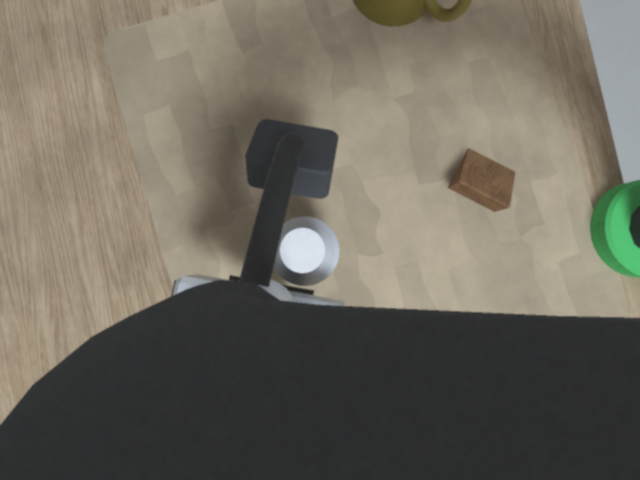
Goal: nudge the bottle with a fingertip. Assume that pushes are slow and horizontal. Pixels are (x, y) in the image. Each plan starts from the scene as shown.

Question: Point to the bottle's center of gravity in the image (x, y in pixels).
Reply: (306, 251)

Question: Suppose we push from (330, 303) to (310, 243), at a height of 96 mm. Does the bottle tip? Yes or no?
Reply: Yes

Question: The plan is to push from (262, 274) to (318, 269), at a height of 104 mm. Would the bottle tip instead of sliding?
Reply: Yes.
